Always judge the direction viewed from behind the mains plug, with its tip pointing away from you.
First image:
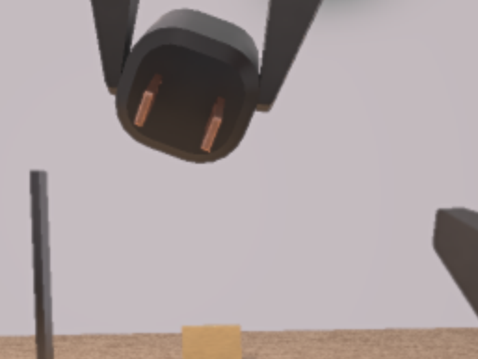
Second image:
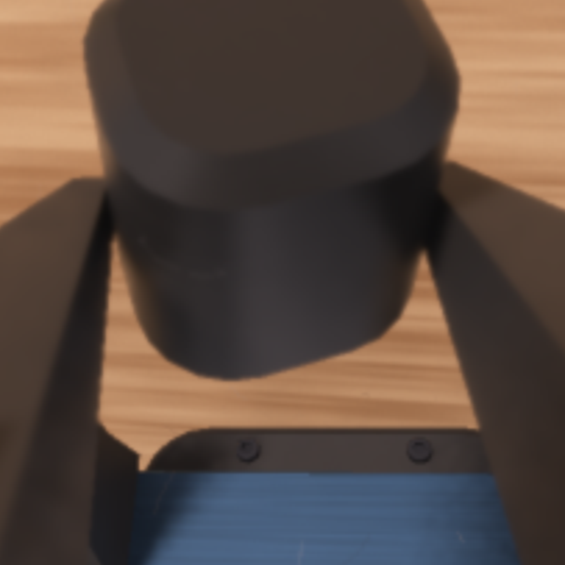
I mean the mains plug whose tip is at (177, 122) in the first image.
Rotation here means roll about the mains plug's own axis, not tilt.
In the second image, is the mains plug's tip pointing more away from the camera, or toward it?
Away

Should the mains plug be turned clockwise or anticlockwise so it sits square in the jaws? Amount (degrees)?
14.1° clockwise

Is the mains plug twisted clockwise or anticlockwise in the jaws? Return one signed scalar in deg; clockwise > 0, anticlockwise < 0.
-14.1
